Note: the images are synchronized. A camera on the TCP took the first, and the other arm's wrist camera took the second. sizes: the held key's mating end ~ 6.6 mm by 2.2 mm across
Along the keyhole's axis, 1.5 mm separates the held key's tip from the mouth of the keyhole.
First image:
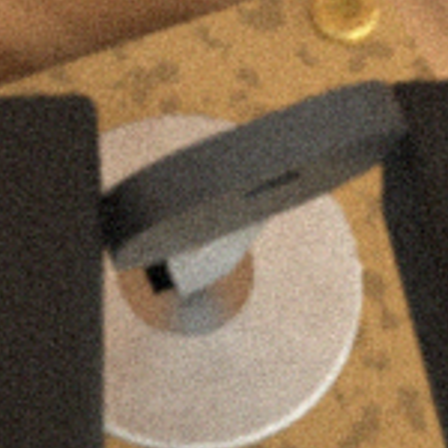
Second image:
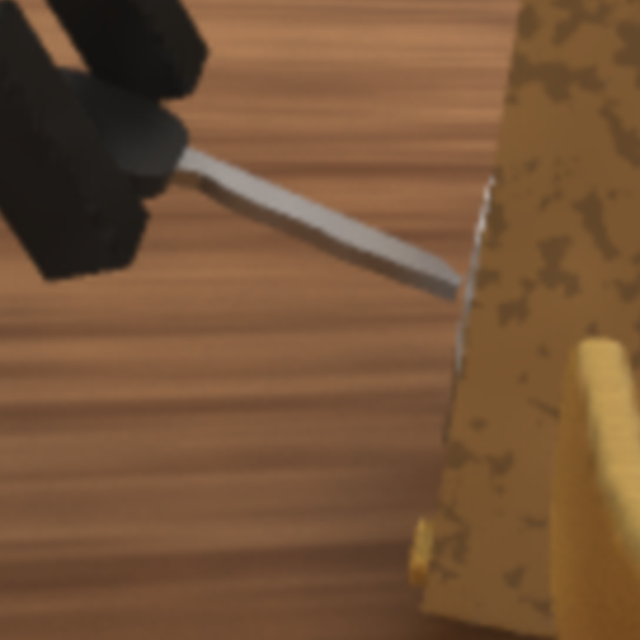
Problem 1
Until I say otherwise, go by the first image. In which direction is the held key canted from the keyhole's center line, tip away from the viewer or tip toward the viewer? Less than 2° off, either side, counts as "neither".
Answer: away
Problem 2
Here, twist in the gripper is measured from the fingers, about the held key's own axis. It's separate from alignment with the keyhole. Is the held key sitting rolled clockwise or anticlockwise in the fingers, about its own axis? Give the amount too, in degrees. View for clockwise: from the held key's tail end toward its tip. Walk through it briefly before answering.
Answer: Across its tip, its midline runs from (181, 268) to (191, 292)
Square in the fingers, that would run from (185, 267) to (187, 293)
So it's rolled about 20° anticlockwise
Answer: 20° anticlockwise
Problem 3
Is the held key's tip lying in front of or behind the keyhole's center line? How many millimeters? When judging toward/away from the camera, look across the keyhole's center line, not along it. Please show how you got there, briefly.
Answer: The first image: tip at (186, 280), keyhole at (185, 268)
The second image: tip at (457, 290), keyhole at (469, 304)
Let g be the gap along the axis, d the offset away from the first image's camera, and s the offset to the right in the first image
s ≈ 0.1 mm
In the first image it looks -1.0 mm out along the axis: 0.39 g + 0.92 d = -1.0
In the second image it looks 1.6 mm out along the axis: 1.0 g - 0.04 d - 0.03 s = 1.6
Solving: g = 1.5 mm, d = -1.7 mm
Answer: 1.7 mm in front
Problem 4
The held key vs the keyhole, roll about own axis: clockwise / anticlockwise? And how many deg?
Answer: 1° anticlockwise
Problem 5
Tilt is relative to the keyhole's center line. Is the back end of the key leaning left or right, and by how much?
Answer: Right, 5°
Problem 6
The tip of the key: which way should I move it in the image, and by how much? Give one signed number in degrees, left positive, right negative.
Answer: -5°
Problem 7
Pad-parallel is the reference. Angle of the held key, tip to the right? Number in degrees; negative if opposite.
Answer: -5
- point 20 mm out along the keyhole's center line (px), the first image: (186, 168)
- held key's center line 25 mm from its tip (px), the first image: (216, 231)
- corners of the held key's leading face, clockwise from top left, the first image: (171, 272), (191, 264), (201, 288), (181, 296)
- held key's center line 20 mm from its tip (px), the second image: (292, 217)
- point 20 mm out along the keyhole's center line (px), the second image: (295, 269)
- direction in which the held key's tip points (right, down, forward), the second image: [0.91, 0.40, 0.02]
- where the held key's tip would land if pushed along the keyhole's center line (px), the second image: (471, 293)
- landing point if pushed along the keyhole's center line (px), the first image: (186, 287)
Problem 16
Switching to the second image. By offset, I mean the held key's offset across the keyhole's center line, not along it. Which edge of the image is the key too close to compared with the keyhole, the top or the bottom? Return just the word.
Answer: top
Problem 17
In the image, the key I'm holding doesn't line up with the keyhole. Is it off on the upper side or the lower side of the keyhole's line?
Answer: upper
